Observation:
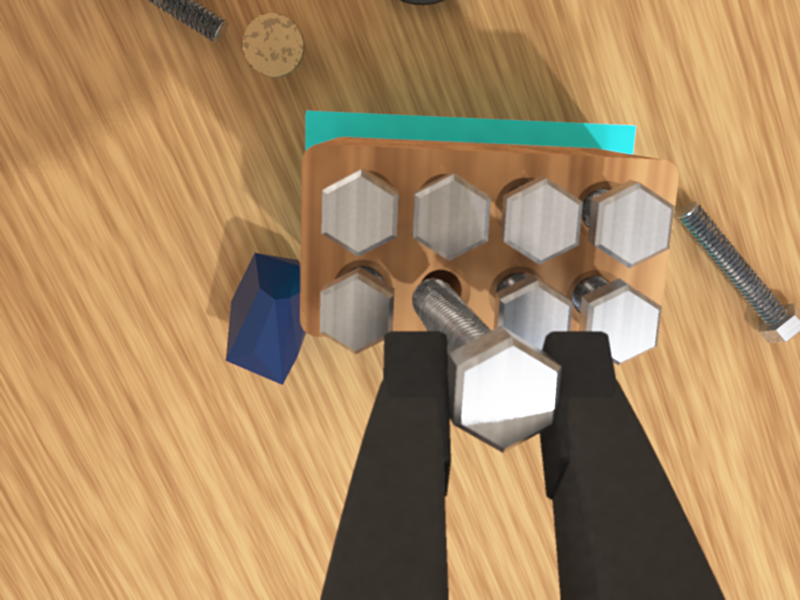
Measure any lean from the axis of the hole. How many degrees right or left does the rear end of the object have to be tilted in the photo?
8° left.
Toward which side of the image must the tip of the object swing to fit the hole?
Right
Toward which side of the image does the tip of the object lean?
Left
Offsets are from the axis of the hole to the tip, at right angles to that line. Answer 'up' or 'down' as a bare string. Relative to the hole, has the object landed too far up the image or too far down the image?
up
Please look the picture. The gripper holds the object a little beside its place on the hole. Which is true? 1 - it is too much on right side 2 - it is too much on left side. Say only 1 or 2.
2
